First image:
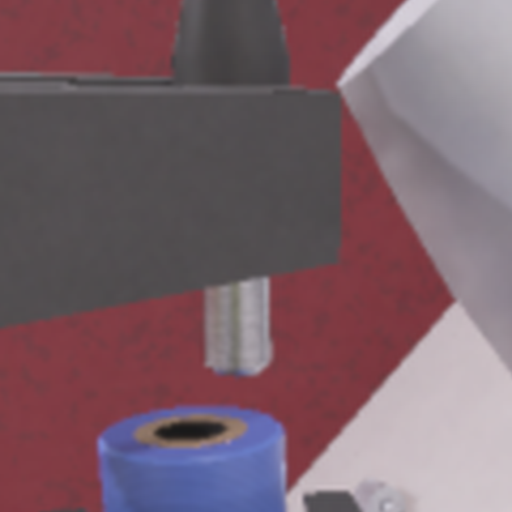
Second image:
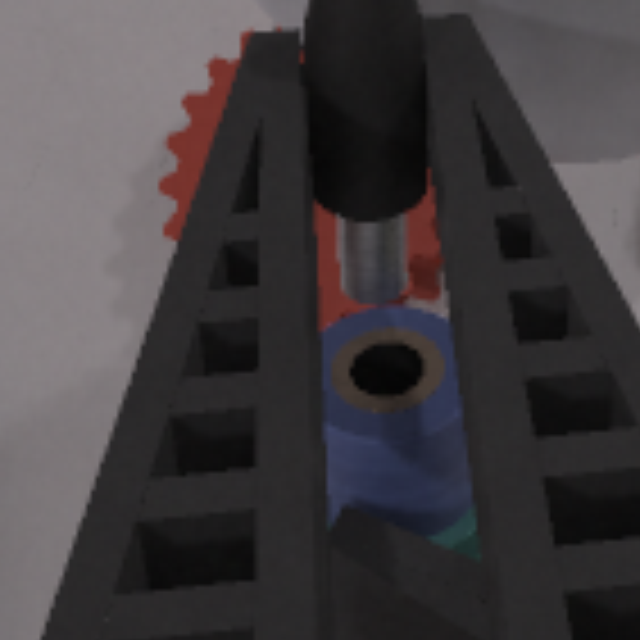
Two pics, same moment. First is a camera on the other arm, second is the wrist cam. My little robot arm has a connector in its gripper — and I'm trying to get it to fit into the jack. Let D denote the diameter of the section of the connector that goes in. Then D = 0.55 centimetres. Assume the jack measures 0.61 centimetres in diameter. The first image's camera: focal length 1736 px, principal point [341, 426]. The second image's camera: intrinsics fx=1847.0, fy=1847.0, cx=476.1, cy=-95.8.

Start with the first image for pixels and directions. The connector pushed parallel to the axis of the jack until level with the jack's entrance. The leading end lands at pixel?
[240, 418]
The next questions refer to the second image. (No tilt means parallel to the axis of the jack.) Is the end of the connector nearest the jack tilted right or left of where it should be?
left
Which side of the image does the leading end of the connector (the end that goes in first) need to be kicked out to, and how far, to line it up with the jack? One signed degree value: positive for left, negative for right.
-2.1°
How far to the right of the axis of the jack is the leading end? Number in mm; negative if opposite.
-0.5
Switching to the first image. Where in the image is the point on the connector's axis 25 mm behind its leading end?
[230, 63]
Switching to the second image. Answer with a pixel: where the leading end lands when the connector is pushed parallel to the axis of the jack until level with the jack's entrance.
[377, 326]
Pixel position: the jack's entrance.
[387, 369]
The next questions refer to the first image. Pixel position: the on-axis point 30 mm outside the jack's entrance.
[165, 58]
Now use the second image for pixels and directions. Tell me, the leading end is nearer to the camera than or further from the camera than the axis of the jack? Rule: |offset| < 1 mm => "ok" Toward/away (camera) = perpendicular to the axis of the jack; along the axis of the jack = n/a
Further
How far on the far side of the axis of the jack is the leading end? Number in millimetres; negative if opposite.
4.9
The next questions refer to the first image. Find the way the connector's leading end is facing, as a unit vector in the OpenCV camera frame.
[0.00, 0.95, 0.31]
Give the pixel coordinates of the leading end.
[237, 370]
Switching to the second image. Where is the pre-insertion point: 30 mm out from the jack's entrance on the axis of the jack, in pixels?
[361, 72]
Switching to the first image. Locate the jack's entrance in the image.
[190, 431]
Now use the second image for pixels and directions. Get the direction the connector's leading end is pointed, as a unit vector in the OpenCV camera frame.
[0.00, 0.86, 0.51]
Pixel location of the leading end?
[374, 289]
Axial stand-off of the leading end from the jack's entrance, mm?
4.2 mm
